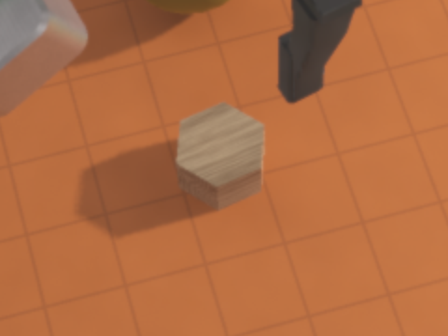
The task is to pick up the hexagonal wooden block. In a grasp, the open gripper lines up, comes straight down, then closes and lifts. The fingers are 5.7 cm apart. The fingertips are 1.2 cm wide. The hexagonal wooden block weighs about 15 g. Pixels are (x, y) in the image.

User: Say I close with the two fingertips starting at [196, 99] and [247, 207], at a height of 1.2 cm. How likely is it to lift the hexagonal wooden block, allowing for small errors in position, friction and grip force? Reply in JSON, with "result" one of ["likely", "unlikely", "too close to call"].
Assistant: {"result": "likely"}
